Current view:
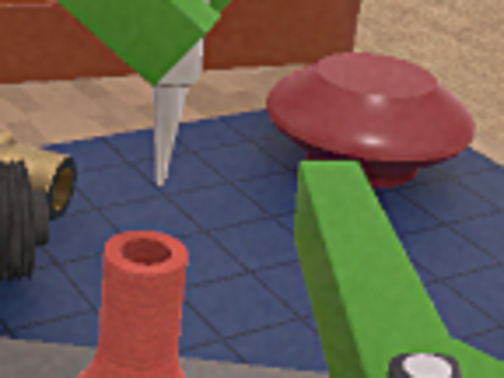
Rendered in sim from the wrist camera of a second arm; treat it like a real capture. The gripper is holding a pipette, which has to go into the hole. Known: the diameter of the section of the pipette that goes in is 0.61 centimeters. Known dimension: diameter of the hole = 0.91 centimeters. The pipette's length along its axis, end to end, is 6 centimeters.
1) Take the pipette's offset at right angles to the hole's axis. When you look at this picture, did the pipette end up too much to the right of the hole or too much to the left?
right
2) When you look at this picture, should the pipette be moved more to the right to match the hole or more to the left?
left
